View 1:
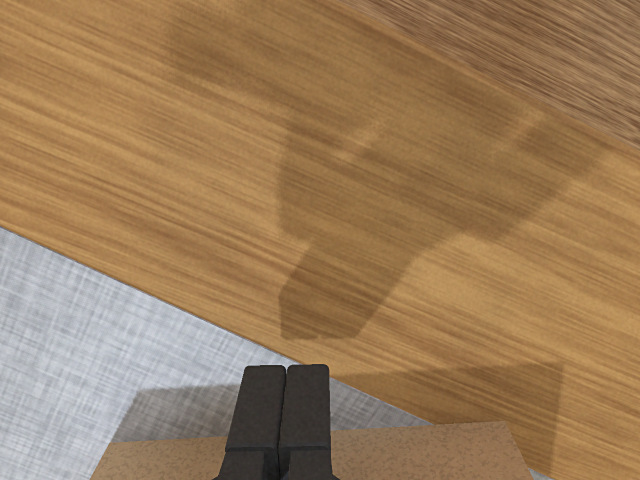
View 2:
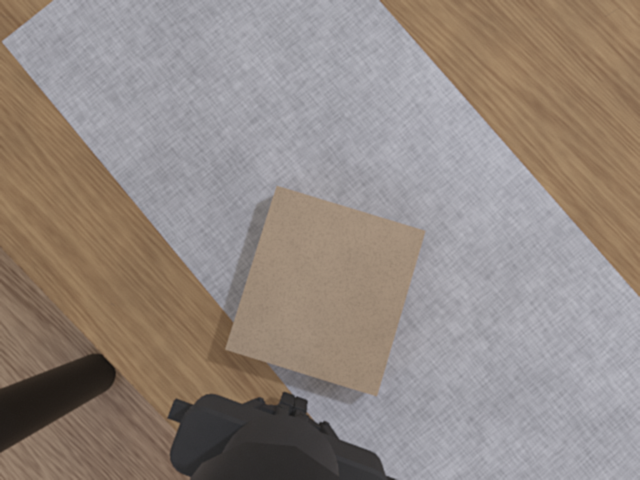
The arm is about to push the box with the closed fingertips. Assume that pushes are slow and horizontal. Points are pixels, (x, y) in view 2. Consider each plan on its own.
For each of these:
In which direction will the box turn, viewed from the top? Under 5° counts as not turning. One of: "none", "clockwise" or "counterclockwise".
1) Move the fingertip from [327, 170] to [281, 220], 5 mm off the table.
counterclockwise
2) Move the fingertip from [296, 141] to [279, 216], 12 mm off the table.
counterclockwise
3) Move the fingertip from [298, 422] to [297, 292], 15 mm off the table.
clockwise
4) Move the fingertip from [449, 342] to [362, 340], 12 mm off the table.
clockwise
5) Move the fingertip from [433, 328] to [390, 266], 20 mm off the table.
counterclockwise
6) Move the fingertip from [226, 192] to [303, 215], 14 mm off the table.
clockwise
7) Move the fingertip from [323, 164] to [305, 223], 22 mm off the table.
counterclockwise
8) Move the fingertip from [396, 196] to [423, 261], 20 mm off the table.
clockwise
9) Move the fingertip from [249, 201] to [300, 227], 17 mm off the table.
clockwise
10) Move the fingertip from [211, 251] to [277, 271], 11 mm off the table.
none
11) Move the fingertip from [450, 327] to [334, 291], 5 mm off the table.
none
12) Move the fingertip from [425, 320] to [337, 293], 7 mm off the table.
none
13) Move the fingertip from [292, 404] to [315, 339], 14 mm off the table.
none
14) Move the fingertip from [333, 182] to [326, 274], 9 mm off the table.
none
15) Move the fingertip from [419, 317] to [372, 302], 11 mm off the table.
none
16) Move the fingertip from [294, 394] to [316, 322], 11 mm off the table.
none
